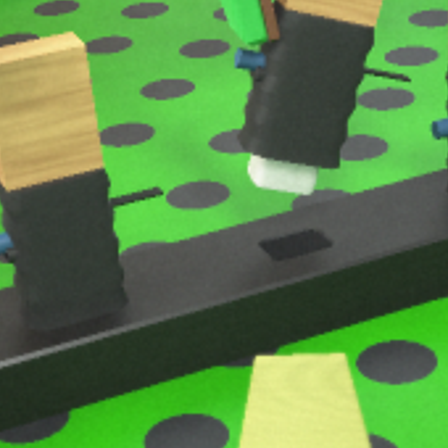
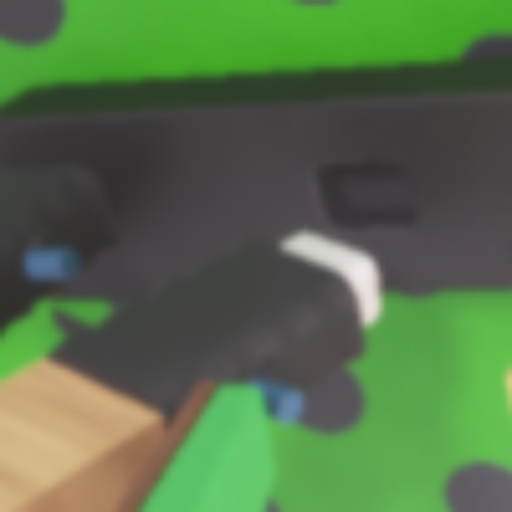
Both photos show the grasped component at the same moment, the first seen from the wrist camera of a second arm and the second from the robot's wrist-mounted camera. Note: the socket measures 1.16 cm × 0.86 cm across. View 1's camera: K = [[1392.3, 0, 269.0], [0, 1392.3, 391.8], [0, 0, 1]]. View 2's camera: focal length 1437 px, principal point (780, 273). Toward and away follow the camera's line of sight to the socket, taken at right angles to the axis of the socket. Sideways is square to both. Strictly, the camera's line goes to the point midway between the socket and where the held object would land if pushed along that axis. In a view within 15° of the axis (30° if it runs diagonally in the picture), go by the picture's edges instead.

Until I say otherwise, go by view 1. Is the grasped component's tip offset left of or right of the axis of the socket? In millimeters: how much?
Left, 2.1 mm

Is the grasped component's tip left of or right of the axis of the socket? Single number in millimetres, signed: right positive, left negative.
-2.1

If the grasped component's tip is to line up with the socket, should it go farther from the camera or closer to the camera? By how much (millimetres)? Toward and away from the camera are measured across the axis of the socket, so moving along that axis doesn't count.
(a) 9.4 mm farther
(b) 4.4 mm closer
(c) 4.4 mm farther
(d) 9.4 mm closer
b

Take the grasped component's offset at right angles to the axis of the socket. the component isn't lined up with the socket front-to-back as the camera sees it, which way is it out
back, away from the camera

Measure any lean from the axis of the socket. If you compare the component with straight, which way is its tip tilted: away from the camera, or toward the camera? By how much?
Toward the camera, 7 degrees

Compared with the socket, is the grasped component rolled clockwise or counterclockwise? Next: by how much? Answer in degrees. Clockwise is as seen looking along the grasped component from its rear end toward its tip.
Clockwise, 11°

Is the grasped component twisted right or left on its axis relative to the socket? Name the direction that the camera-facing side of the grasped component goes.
Left

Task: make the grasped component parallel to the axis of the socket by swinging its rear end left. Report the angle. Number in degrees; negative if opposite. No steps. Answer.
19

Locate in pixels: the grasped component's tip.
(279, 183)

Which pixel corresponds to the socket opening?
(295, 243)

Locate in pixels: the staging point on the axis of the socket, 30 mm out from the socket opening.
(284, 86)

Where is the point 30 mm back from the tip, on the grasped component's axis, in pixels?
(323, 19)

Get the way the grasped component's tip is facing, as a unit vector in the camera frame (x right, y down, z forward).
[-0.24, 0.86, 0.44]

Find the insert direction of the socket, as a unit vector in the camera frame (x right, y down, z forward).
[0.08, 0.83, 0.56]

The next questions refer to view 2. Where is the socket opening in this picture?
(363, 197)

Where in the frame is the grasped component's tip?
(340, 274)

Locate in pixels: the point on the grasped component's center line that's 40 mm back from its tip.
(28, 465)

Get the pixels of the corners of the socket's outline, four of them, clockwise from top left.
(308, 166), (401, 162), (418, 228), (327, 231)

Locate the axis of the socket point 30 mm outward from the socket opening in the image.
(240, 326)

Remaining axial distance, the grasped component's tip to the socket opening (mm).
10.0 mm

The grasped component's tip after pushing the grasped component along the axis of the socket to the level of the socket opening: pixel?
(375, 234)

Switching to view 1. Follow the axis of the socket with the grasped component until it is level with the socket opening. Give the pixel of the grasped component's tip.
(283, 232)

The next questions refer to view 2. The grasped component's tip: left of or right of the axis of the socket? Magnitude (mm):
Right, 3.9 mm
